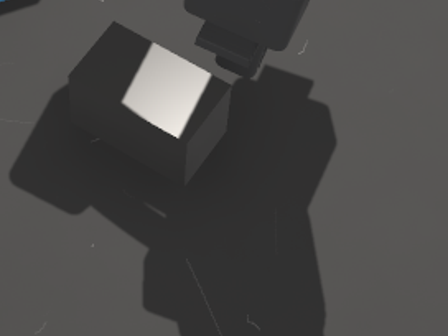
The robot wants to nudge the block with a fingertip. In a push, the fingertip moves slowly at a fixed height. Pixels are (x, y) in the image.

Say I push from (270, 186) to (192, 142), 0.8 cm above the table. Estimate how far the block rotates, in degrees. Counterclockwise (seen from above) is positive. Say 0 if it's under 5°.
0
